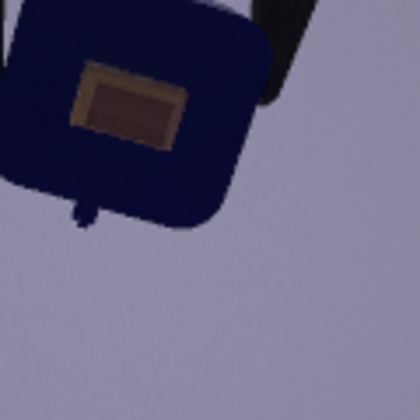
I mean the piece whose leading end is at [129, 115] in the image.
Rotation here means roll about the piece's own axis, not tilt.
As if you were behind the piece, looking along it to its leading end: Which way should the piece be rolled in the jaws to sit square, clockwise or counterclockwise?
Clockwise

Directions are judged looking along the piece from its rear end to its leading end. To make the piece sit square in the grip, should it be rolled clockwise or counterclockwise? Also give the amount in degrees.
15 deg clockwise
